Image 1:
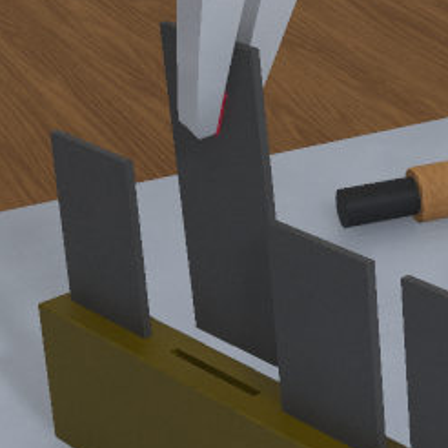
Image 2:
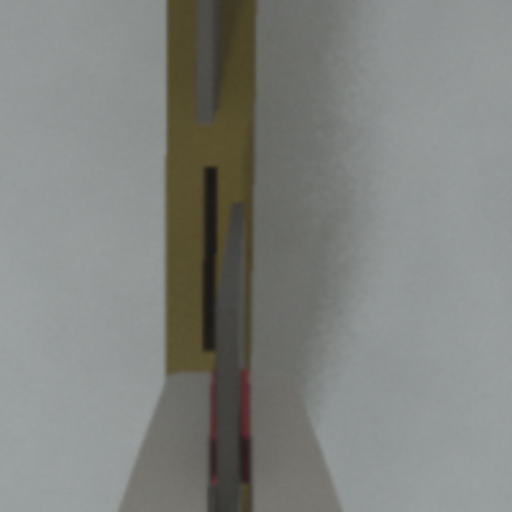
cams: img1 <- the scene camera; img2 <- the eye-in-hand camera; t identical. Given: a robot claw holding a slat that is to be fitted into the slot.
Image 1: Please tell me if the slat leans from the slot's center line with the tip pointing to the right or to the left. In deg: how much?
right, 1.0°

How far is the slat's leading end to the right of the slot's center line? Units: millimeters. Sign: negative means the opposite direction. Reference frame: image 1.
8.8

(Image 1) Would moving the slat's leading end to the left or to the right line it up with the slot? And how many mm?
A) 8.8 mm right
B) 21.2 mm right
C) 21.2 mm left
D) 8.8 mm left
D

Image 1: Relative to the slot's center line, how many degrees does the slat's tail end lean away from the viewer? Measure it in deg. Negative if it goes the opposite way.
-0.8
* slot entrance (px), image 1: (214, 371)
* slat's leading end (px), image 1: (242, 347)
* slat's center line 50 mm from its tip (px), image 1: (224, 187)
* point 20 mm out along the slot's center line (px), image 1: (208, 309)
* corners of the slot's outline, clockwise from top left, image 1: (168, 351), (176, 348), (262, 392), (253, 396)
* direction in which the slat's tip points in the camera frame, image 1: [0.06, 0.93, 0.36]
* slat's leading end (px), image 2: (238, 297)
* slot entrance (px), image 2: (209, 260)
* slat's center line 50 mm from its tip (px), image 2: (233, 366)
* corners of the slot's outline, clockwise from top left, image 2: (203, 166), (217, 166), (216, 352), (202, 351)
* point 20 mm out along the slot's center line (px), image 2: (207, 280)
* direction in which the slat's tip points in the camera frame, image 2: [0.02, -0.17, 0.99]
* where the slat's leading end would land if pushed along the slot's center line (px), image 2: (238, 289)
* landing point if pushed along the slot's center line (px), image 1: (244, 370)
